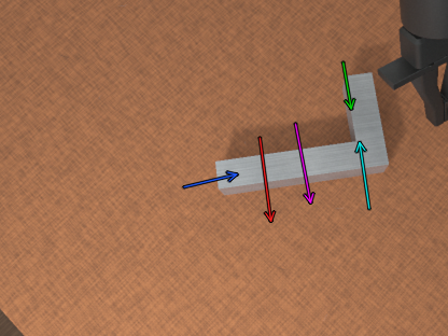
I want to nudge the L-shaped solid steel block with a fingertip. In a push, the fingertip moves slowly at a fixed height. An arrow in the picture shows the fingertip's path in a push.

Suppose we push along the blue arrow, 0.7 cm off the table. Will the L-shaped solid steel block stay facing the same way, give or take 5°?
Yes.
